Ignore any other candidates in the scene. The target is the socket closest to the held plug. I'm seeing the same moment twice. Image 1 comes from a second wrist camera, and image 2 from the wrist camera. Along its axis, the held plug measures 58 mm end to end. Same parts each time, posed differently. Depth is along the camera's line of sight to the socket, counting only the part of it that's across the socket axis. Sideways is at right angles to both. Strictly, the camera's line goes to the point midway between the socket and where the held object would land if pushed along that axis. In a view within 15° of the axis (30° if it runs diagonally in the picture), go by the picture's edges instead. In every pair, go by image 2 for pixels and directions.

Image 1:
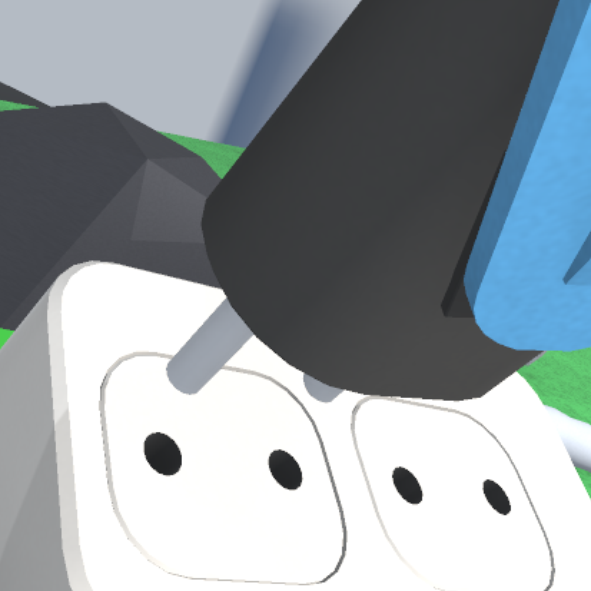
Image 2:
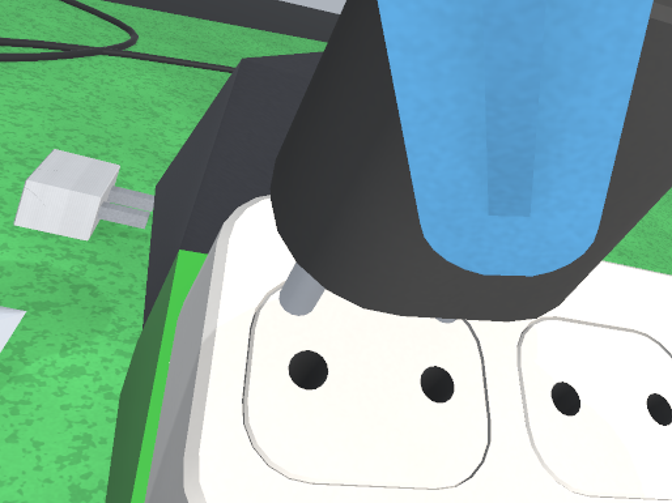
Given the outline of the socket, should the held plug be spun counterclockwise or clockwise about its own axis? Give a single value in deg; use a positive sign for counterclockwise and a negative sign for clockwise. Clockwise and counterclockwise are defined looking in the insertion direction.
-5
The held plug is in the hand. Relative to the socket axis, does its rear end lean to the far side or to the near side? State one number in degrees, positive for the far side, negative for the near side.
+1
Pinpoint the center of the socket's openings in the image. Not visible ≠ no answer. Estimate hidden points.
[375, 377]

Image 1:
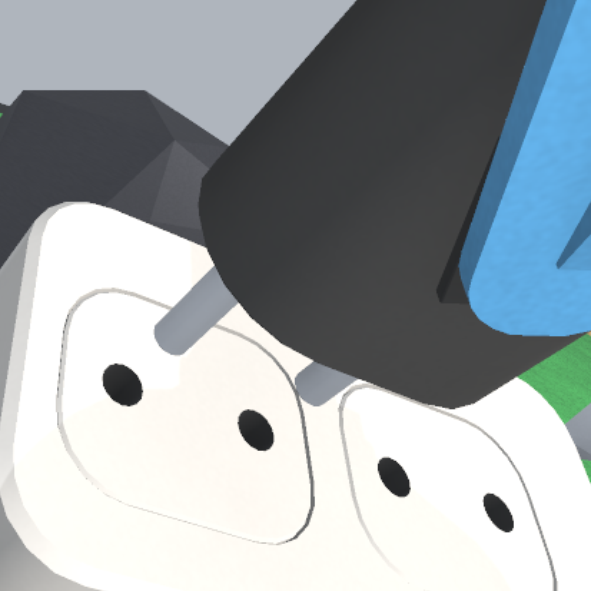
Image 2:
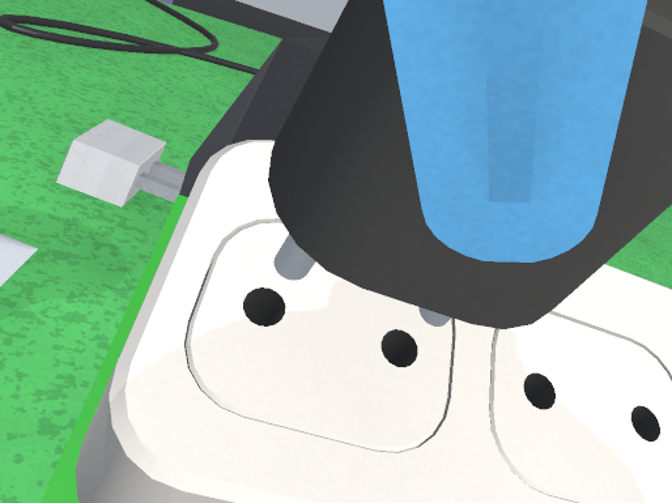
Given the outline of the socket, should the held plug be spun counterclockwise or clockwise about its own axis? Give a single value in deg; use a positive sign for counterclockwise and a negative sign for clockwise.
0
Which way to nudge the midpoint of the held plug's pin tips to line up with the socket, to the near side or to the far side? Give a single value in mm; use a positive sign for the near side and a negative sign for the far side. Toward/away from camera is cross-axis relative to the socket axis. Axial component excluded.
0.0
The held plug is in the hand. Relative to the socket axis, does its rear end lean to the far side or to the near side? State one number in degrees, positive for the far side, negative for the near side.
0
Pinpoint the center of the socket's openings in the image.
[334, 328]

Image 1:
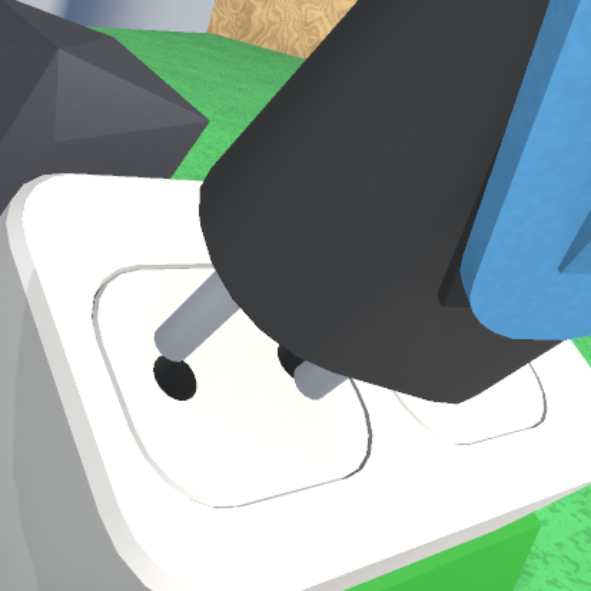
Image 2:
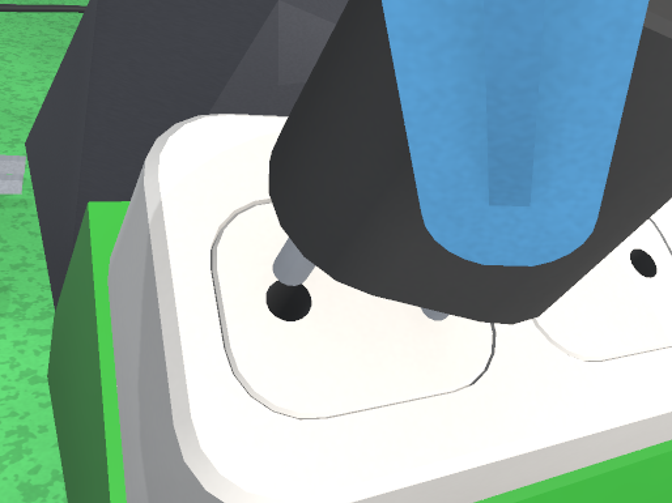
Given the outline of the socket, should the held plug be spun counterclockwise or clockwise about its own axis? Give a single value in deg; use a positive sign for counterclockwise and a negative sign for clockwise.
+21
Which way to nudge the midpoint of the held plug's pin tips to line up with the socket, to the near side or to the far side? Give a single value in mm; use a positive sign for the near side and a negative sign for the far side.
+0.2
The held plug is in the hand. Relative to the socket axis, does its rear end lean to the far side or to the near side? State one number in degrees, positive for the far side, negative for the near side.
0
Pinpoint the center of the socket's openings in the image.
[362, 292]
